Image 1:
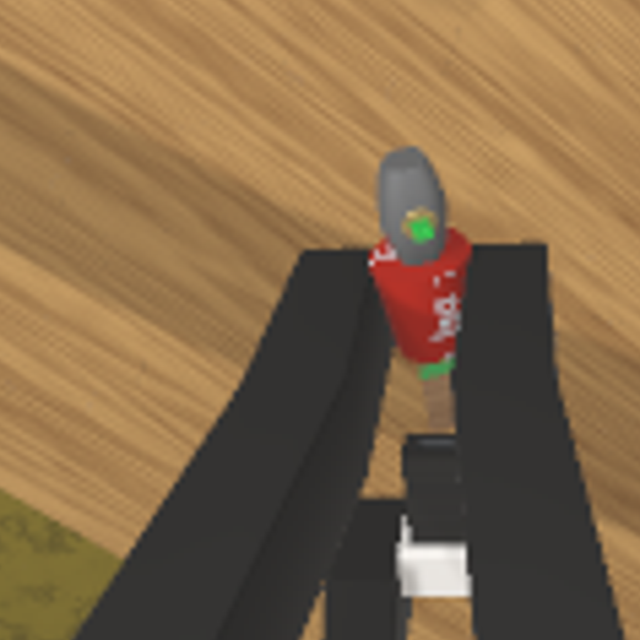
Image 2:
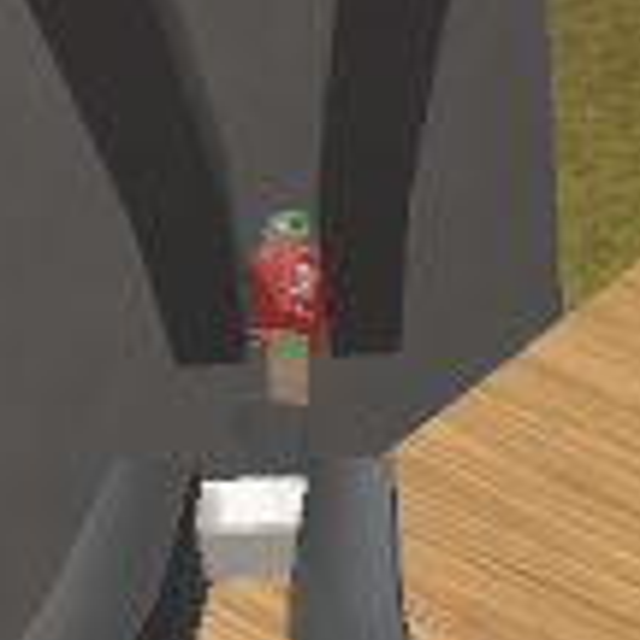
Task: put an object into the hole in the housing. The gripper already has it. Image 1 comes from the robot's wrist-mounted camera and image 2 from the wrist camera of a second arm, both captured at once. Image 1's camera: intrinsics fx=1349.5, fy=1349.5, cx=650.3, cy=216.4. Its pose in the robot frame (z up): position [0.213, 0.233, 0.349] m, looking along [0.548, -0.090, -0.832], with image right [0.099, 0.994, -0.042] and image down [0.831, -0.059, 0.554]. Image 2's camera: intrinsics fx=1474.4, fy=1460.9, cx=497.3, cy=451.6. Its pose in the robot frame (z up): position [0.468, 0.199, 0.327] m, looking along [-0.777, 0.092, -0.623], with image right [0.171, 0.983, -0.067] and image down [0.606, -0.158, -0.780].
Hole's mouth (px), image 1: [436, 445]
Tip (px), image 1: [448, 425]
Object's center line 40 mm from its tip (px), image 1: [404, 160]
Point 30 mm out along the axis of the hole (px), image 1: [417, 247]
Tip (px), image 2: [286, 406]
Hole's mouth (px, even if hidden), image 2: [270, 421]
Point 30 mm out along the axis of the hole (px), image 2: [284, 289]
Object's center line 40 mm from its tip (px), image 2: [288, 225]
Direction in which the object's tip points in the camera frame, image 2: [0.10, 0.66, -0.75]
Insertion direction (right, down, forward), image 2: [0.06, 0.61, -0.79]
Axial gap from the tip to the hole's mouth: 3.1 mm
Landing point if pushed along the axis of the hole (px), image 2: [284, 421]
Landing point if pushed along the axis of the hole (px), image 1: [449, 444]
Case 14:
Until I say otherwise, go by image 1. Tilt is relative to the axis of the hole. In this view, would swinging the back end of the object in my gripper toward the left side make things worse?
Yes
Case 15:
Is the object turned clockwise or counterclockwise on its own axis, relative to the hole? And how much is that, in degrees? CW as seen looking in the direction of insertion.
Unclear from this view: somewhere between 5° counterclockwise and 48° counterclockwise. I'd look again from closer, or from another side.
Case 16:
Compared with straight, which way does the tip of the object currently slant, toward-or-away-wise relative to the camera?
Away from the camera
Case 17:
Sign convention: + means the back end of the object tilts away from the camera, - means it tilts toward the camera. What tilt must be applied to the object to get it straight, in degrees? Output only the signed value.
+3
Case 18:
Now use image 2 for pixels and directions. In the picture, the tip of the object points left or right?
right
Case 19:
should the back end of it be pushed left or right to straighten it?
right
